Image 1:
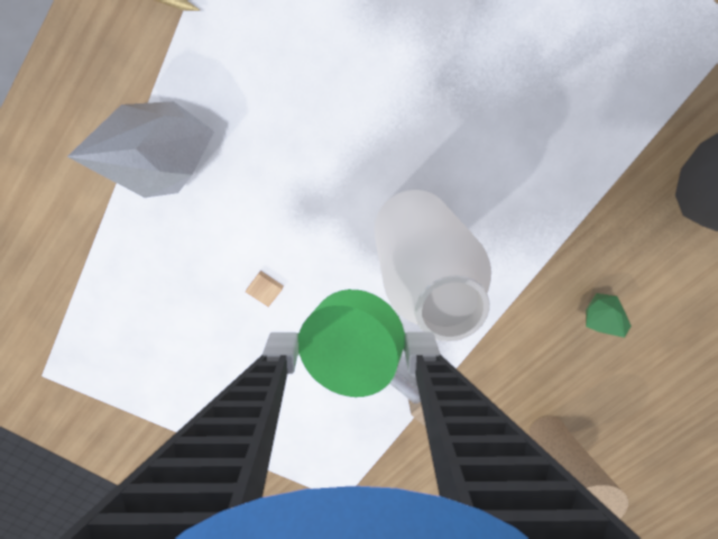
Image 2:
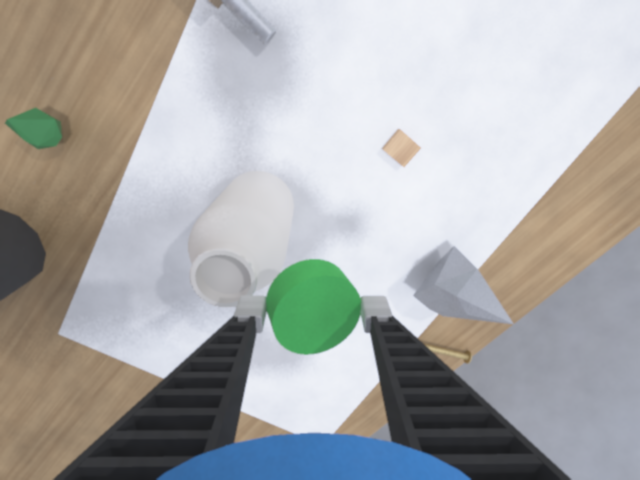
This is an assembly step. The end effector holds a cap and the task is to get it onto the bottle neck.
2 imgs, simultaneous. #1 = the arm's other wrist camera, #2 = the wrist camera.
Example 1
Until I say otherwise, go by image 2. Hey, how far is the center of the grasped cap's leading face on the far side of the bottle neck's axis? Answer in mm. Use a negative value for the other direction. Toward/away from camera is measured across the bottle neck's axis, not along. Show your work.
Image 2: leading end at [308, 297], bottle neck at [223, 279]
Image 1: leading end at [357, 333], bottle neck at [452, 310]
Let g be the gap along the axis, d the offset away from image 2's camera, and s the offset to the right in image 2
s ≈ 40.0 mm
In image 2 it looks -7.7 mm out along the axis: 0.53 g + 0.83 d - 0.18 s = -7.7
In image 1 it looks -7.0 mm out along the axis: 0.52 g - 0.62 d - 0.58 s = -7.0
Solving: g = 17.3 mm, d = -11.6 mm
Answer: -11.6

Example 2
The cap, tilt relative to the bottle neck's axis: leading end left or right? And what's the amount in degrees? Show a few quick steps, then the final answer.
Leading end at [308, 297]
10 mm back along its center line: [314, 309]
If it were straight, that would be at [307, 309]
The difference has a component of 7.0 px right
At about 2.36 px/mm, that's 7.0 / 2.36 = 3.0 mm
Its rear end leans asin(3.0 / 10) = 17° that way, so its leading end points left
Answer: left, 17°

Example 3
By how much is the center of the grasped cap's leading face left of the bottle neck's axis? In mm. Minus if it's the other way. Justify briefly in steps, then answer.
Leading end at [308, 297], bottle neck at [223, 279]
Gap along the axis ≈ 17.3 mm
Pushed straight on, it lands at [308, 278]
Its miss has a component of 82.5 px right
Scale that way ≈ 2.06 px/mm
Offset = 82.5 / 2.06 = 40.0 mm
Answer: -40.0
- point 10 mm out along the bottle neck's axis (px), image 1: [458, 322]
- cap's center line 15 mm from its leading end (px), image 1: [345, 353]
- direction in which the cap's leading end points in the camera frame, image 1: [0.28, -0.34, 0.90]
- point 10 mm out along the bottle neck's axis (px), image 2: [218, 290]
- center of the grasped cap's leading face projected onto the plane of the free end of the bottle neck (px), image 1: [357, 312]
